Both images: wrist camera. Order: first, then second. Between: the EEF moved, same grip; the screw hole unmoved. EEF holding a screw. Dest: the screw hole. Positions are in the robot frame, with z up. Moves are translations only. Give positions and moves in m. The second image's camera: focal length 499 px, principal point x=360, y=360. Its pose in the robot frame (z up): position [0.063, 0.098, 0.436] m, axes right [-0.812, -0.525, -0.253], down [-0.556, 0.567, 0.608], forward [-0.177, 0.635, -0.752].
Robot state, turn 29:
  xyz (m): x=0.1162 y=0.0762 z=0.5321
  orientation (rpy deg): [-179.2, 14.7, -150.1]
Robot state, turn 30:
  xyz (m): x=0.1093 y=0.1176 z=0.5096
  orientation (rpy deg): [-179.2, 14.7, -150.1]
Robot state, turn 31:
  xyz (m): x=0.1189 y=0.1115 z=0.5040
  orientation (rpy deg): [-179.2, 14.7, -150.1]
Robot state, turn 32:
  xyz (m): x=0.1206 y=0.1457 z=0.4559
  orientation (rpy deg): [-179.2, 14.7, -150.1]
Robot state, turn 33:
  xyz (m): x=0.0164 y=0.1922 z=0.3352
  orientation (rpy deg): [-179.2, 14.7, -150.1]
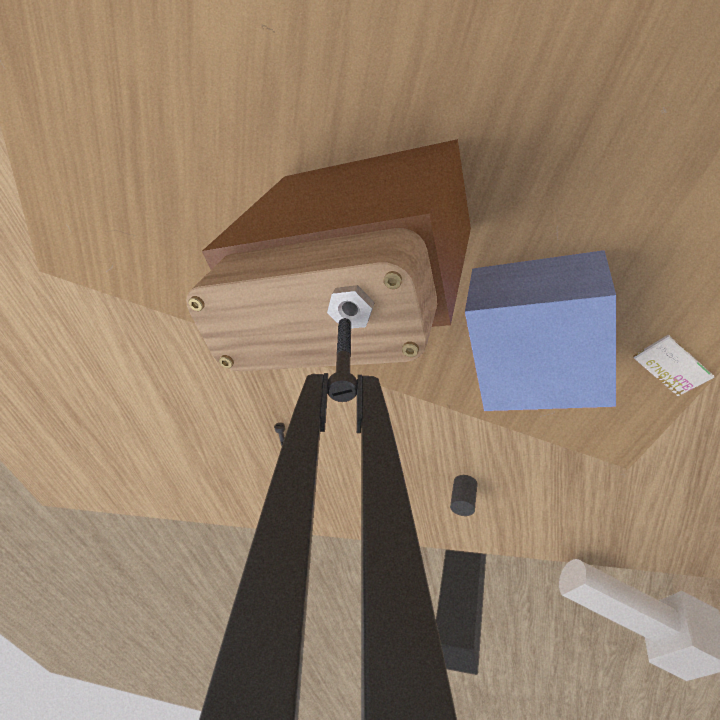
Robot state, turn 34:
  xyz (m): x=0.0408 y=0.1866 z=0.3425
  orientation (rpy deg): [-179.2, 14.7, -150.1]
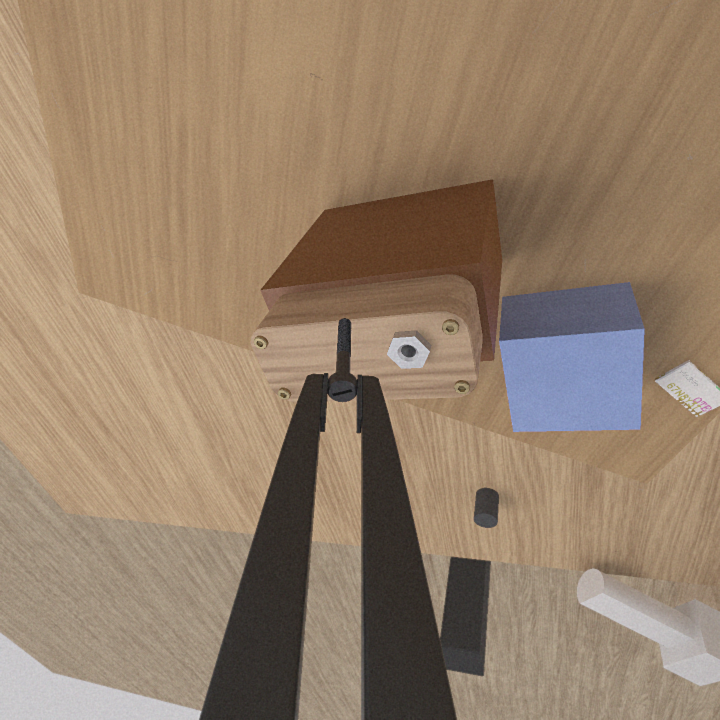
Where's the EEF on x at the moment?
0.0408 m
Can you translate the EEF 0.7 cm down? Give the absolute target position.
x=0.0408 y=0.1866 z=0.3355
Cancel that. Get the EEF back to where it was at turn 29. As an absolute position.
x=0.1162 y=0.0762 z=0.5321
